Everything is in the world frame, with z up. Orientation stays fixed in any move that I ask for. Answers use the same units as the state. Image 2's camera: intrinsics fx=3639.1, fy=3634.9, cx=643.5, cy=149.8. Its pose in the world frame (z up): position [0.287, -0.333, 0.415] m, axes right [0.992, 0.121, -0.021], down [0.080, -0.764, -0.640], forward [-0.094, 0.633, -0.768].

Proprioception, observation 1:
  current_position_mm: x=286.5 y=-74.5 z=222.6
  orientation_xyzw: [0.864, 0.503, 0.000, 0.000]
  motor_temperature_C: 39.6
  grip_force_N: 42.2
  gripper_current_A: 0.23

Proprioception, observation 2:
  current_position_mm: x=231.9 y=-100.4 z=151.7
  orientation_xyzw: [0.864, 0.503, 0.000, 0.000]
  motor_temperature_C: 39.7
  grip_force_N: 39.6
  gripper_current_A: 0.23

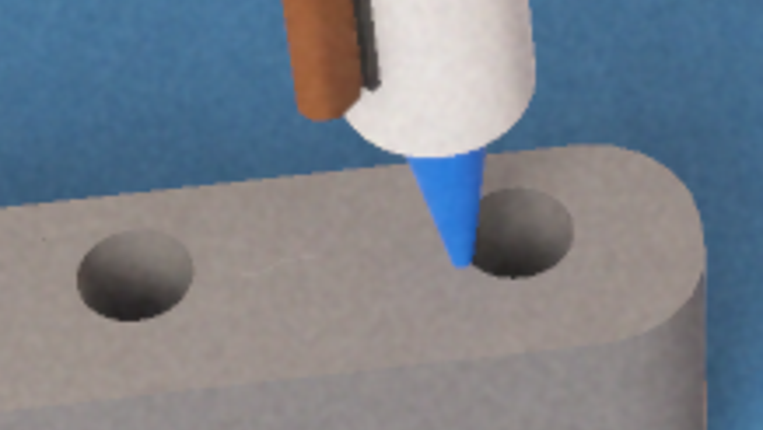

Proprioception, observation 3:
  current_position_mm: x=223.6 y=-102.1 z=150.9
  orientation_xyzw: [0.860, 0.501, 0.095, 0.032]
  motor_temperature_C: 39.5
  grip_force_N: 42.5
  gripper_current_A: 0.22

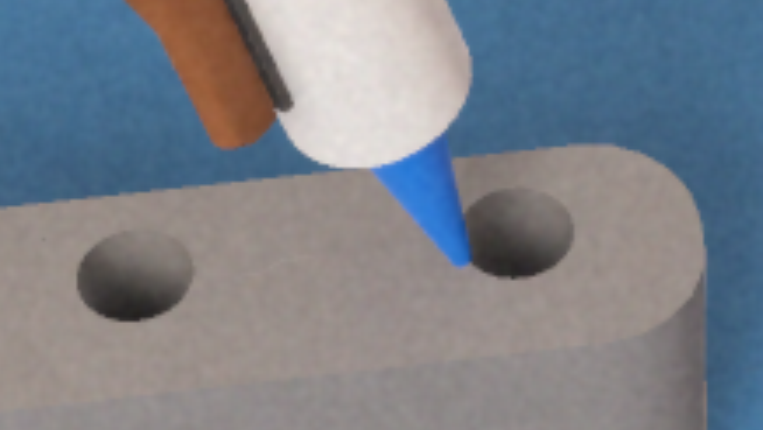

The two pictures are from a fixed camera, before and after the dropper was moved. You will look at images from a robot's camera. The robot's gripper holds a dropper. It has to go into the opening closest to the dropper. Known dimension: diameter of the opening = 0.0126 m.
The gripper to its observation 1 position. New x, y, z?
x=286.5 y=-74.5 z=222.6
